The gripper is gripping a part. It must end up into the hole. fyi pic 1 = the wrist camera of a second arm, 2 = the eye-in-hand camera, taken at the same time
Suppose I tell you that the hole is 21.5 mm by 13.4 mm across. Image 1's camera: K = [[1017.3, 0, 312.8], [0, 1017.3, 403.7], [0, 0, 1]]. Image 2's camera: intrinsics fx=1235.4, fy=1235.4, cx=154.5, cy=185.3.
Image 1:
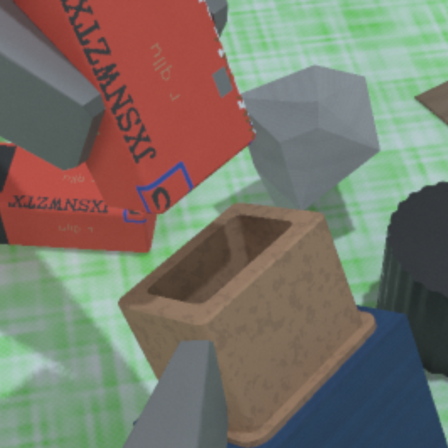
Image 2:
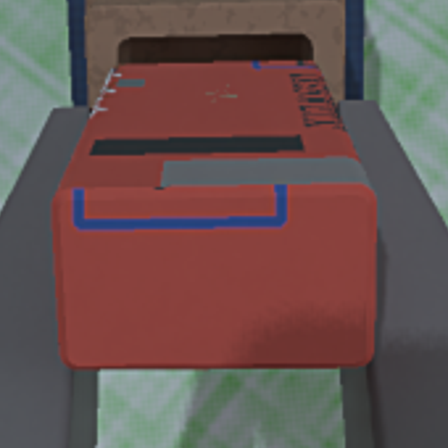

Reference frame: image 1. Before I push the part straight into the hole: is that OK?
Yes. It's lined up and straight, so slide it straight in.
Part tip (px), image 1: (183, 173)
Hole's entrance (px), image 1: (220, 257)
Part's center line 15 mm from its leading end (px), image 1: (139, 73)
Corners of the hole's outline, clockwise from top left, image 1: (142, 292), (236, 213), (296, 221), (202, 306)
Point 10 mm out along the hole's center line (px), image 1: (194, 199)
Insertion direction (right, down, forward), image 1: [0.31, 0.74, 0.59]
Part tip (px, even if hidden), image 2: (215, 124)
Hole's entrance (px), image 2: (215, 95)
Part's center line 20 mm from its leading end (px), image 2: (214, 178)
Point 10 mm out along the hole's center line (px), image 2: (215, 115)
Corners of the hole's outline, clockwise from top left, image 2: (116, 37), (313, 32), (312, 151), (121, 155)
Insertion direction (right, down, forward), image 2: [0.05, -0.28, 0.96]
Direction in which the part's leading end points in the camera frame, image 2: [0.05, -0.27, 0.96]
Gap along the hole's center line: 14 mm
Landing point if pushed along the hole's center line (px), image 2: (215, 94)
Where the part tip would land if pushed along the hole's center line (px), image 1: (220, 257)
